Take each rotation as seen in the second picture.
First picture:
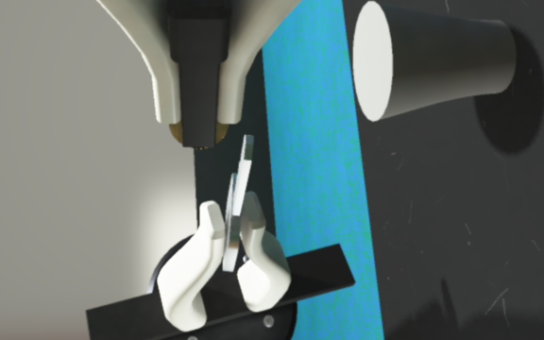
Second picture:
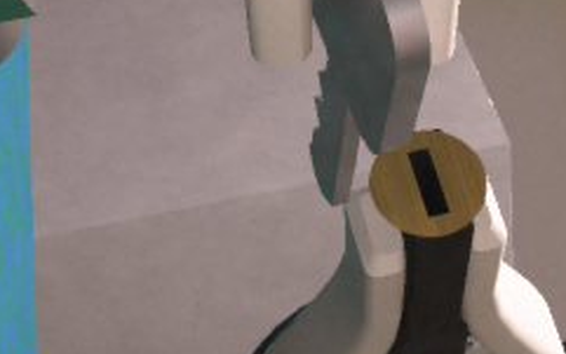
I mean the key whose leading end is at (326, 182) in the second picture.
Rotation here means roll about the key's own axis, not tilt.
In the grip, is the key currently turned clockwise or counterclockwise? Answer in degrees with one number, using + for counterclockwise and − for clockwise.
20

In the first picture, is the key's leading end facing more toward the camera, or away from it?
Toward

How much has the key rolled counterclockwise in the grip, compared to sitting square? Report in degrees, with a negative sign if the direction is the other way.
20
